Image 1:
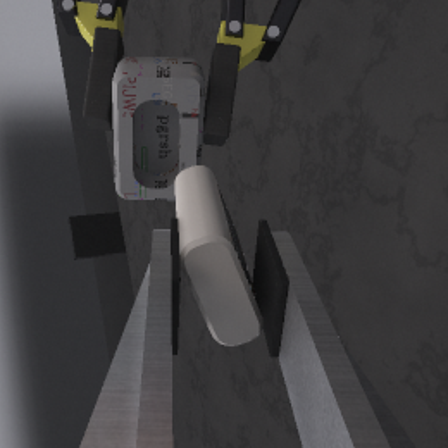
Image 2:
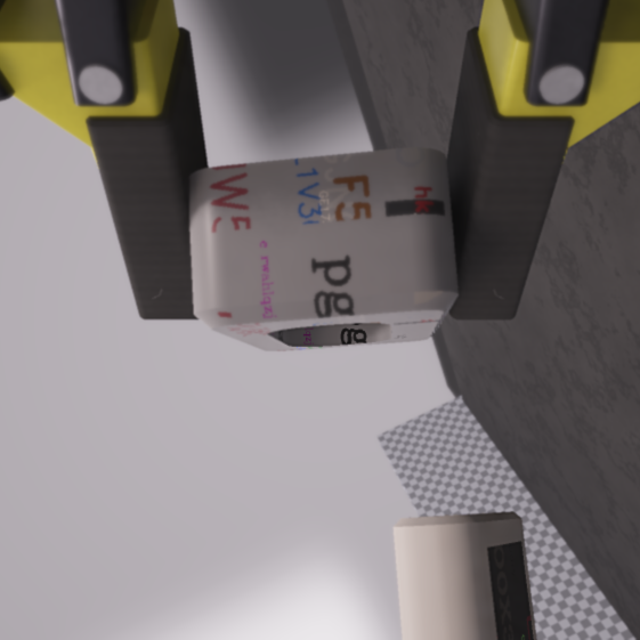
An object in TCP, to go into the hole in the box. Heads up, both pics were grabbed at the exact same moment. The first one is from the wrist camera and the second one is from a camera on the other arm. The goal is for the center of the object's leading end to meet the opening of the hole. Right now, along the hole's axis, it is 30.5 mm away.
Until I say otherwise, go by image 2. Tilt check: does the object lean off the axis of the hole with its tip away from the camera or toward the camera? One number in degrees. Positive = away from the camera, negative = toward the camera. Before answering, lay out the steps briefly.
Tip at [460, 514]
10 mm back along its center line: [467, 577]
If it were straight, that would be at [465, 576]
The difference has a component of 2.2 px toward the camera
At about 1.49 px/mm, that's 2.2 / 1.49 = 1.5 mm
Its back end leans asin(1.5 / 10) = 9° that way, so its tip points away from the camera
Answer: 9

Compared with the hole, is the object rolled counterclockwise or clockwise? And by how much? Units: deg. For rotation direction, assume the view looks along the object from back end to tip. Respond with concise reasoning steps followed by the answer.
Across its tip, its midline runs from [428, 516] to [494, 512]
Matched to the hole, that would run from [426, 516] to [495, 512]
So it's rolled about 24° counterclockwise
Answer: Counterclockwise, 24°

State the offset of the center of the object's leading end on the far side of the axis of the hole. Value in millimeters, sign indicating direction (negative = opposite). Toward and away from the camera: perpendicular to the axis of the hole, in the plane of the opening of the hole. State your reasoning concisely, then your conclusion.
Image 2: tip at [460, 514], hole at [334, 336]
Image 1: tip at [206, 208], hole at [156, 146]
Let g be the gap along the axis, d the offset away from image 2's camera, and s the offset to the right in image 2
s ≈ 18.2 mm
In image 2 it looks 31.1 mm out along the axis: 1.0 g + 0.09 d - 0.01 s = 31.1
In image 1 it looks 20.6 mm out along the axis: 0.4 g + 0.92 d - 0.04 s = 20.6
Solving: g = 30.4 mm, d = 10.0 mm
Answer: 10.0

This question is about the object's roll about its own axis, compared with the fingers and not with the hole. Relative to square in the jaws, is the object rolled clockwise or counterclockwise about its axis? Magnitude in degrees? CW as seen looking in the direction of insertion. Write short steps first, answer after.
Across its tip, its midline runs from [428, 516] to [494, 512]
Square in the fingers, that would run from [426, 516] to [495, 512]
So it's rolled about 24° counterclockwise
Answer: Counterclockwise, 24°

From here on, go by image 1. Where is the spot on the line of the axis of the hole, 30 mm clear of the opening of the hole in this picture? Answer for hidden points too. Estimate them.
[154, 181]

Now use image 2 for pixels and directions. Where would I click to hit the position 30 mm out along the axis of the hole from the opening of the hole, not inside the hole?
[348, 526]

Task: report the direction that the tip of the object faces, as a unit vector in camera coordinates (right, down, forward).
[-0.06, -0.96, 0.26]

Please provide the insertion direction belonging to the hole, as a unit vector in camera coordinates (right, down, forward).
[-0.07, -0.99, 0.12]

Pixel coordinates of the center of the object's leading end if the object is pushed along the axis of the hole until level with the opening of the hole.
[444, 333]

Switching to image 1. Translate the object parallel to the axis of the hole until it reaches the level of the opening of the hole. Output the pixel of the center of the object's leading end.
[201, 170]

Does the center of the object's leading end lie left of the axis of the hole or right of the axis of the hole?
Right
